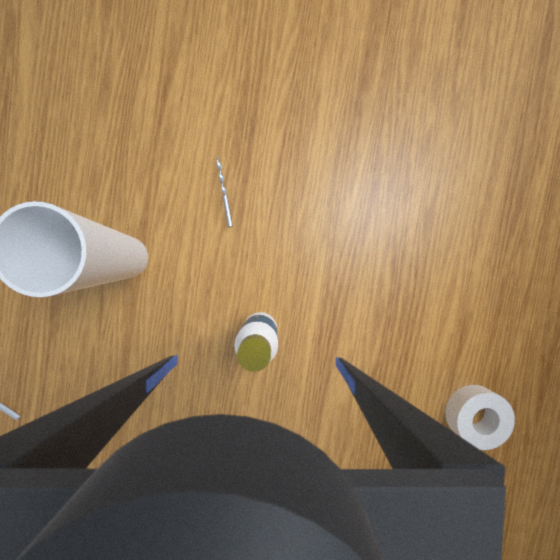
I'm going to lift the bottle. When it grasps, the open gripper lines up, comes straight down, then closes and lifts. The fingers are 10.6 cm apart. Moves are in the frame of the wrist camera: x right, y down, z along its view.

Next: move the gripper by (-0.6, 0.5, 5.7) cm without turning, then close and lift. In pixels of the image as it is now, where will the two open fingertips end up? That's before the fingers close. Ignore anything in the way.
(198, 343) and (314, 345)

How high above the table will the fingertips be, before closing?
6.2 cm

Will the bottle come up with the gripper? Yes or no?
Yes

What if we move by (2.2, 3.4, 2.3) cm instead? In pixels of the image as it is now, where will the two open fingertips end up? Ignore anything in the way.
(219, 394) and (356, 395)

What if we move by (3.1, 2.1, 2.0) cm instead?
(231, 378) and (370, 380)

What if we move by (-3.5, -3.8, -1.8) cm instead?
(106, 304) and (285, 308)

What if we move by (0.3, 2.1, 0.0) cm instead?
(183, 391) and (340, 392)
